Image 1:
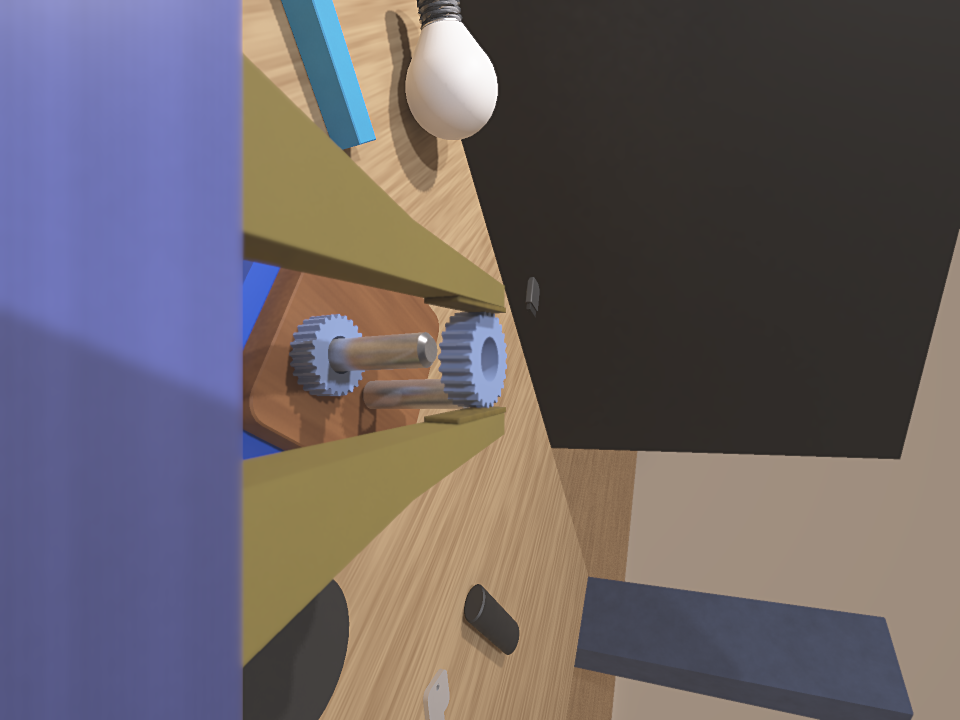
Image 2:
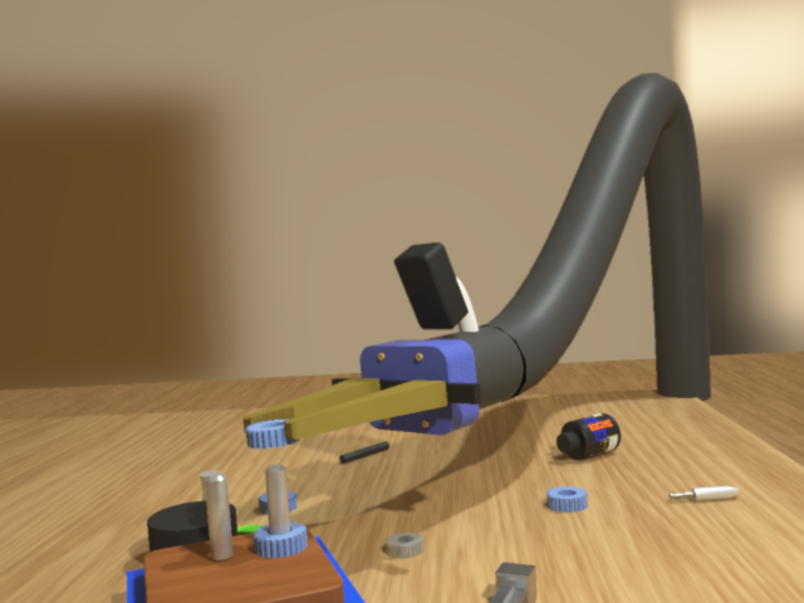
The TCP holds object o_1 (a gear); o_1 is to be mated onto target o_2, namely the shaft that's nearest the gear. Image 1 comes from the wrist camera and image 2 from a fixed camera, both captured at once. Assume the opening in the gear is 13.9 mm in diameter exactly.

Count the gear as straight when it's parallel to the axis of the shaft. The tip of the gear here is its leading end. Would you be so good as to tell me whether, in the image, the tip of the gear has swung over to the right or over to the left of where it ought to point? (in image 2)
It has swung 2° over to the right.

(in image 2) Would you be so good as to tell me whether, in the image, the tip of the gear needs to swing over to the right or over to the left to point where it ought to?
It needs to swing 2° over to the left.

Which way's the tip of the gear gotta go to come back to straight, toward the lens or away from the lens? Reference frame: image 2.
Away

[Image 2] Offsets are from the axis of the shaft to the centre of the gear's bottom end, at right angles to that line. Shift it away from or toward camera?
Toward

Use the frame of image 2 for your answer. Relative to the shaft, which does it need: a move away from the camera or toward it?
toward

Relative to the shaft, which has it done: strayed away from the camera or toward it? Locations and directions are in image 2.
away
